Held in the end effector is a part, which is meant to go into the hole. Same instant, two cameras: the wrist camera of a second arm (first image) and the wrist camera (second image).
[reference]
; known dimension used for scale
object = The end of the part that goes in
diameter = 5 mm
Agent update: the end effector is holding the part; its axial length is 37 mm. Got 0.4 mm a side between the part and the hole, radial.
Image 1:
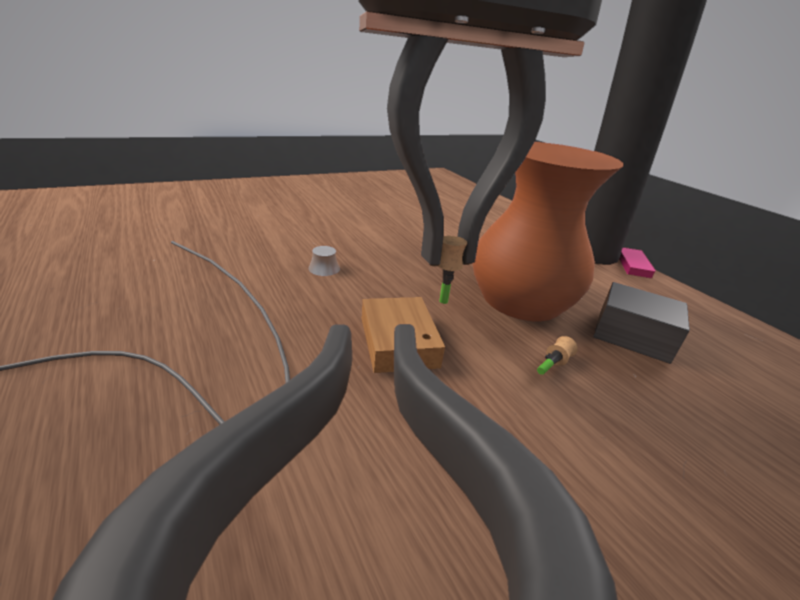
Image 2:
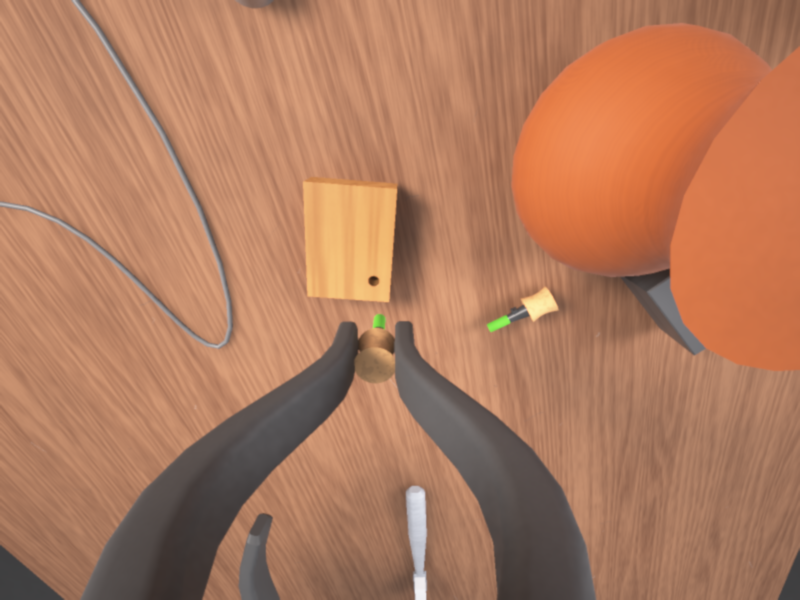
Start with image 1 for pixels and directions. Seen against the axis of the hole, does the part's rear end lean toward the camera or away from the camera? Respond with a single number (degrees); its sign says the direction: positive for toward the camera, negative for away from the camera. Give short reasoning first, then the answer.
Tip at (443, 301)
30 mm back along its center line: (451, 252)
If it were straight, that would be at (451, 254)
The difference has a component of 1.2 px away from the camera
At about 0.78 px/mm, that's 1.2 / 0.78 = 1.5 mm
Its rear end leans asin(1.5 / 30) = 3° that way, so its tip points toward the camera
Final answer: -3
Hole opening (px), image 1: (426, 336)
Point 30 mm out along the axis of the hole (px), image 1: (433, 294)
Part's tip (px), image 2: (379, 318)
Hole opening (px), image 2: (373, 281)
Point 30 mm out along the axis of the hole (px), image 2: (369, 308)
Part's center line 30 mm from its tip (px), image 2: (376, 355)
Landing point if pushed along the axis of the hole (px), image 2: (382, 291)
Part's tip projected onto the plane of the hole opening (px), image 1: (436, 341)
